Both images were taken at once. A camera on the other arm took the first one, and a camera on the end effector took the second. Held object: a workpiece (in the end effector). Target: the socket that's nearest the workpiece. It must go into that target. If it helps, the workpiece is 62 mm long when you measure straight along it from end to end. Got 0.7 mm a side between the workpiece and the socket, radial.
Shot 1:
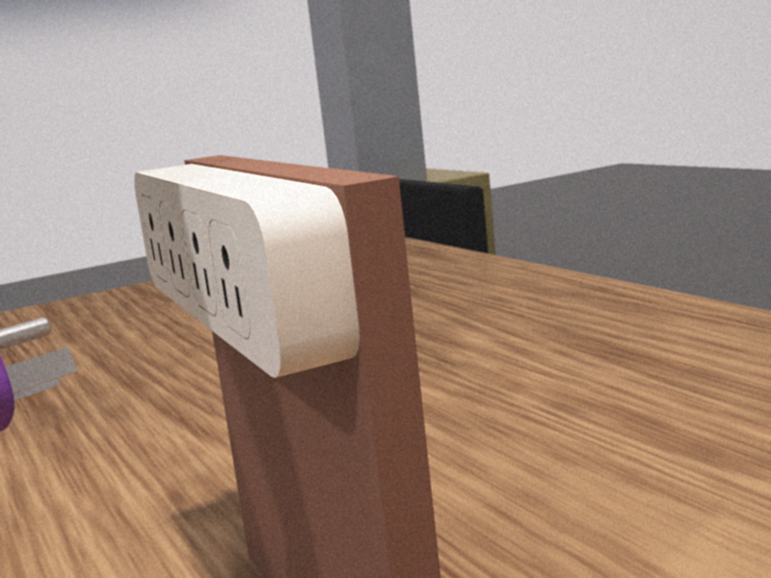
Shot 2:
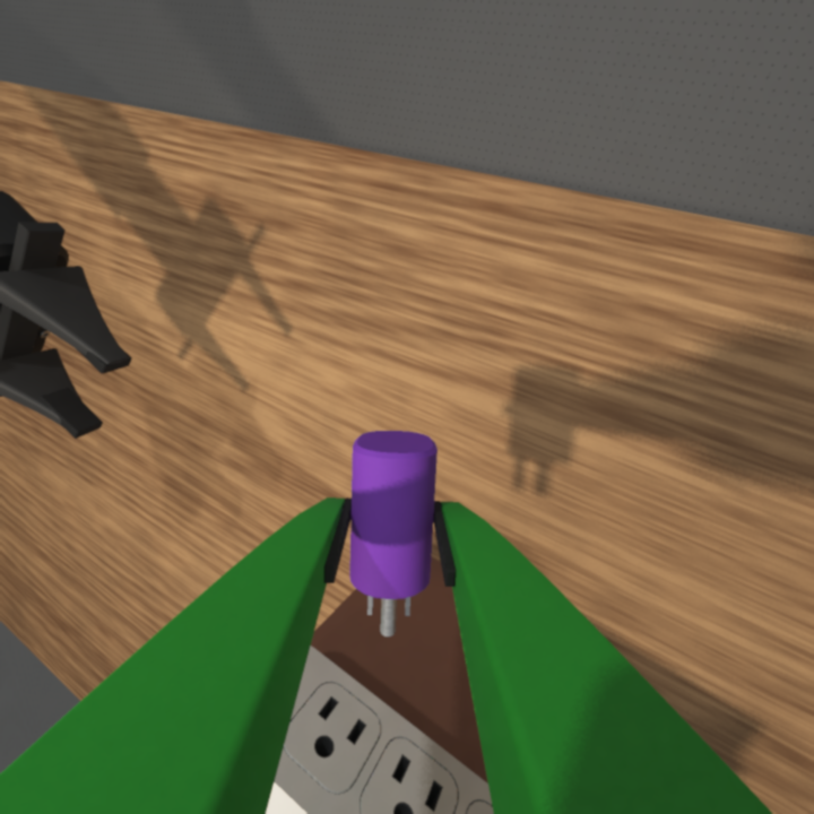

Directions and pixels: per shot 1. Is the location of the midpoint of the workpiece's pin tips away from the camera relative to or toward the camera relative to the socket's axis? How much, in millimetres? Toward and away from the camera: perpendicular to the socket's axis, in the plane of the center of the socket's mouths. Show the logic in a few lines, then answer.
Shot 1: tip at [56, 347], socket at [228, 278]
Shot 2: tip at [388, 620], socket at [334, 731]
Let g be the gap along the axis, d the offset away from shot 1's camera, and s the offset downward in shot 1
s ≈ 8.2 mm
In shot 1 it looks 44.9 mm out along the axis: 0.97 g + 0.25 d = 44.9
In shot 2 it looks 2.1 mm across the axis (right is positive): 1.0 d - 0.03 s = 2.1
Solving: g = 45.7 mm, d = 2.3 mm
Answer: 2.3 mm away
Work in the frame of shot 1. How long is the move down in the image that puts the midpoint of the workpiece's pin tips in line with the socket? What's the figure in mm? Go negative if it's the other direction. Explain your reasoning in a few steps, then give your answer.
Tip at [56, 347], socket at [228, 278]
Gap along the axis ≈ 45.8 mm
Pushed straight in, it lands at [233, 309]
Its miss has a component of 30.4 px down in the image
Scale that way ≈ 3.72 px/mm
Offset = 30.4 / 3.72 = 8.2 mm
Answer: -8.2
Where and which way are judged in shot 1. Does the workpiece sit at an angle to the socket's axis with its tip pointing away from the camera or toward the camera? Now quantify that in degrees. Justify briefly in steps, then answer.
If it were straight, the workpiece would be seen about 87° from end-on
It's seen about 68° from end-on
Its tail end leans 87 - 68 = 19° toward the camera, so its tip points away from the camera
Answer: 19 degrees away
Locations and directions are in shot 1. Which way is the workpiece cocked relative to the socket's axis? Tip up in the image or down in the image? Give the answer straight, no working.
up
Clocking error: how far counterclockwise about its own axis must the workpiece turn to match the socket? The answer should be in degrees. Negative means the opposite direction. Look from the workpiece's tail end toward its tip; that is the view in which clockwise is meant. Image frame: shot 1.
-25
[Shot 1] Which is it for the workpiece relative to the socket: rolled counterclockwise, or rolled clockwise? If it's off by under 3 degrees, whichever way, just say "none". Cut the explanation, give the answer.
counterclockwise
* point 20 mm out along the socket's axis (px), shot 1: [154, 294]
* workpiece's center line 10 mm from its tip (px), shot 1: [16, 359]
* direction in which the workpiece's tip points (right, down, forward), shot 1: [0.70, -0.25, 0.67]
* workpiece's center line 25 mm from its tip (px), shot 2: [391, 550]
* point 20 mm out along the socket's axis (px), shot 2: [351, 692]
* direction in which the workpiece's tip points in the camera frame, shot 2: [-0.04, 0.98, 0.17]
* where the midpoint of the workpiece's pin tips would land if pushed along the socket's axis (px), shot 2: [348, 712]
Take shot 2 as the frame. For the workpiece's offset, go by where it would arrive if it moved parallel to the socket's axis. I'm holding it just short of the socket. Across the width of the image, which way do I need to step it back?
To the left.
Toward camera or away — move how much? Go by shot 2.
8.3 mm toward the camera.
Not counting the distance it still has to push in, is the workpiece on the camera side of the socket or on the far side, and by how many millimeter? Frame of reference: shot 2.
On the far side, 8.3 mm.
